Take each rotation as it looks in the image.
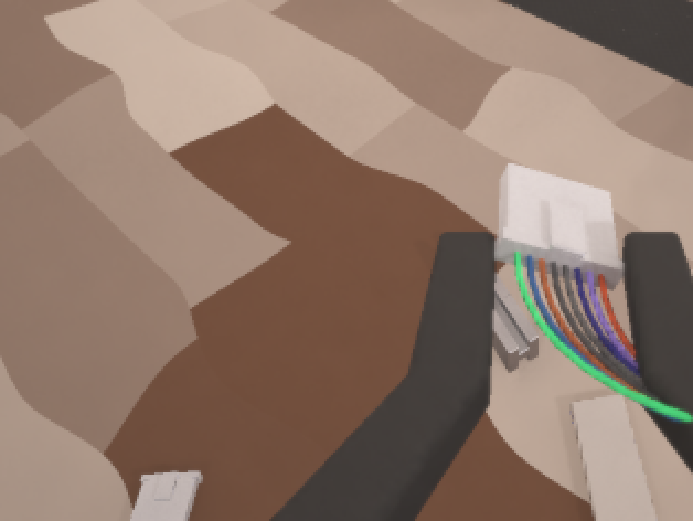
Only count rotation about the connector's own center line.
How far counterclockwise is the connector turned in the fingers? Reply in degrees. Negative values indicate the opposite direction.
-22
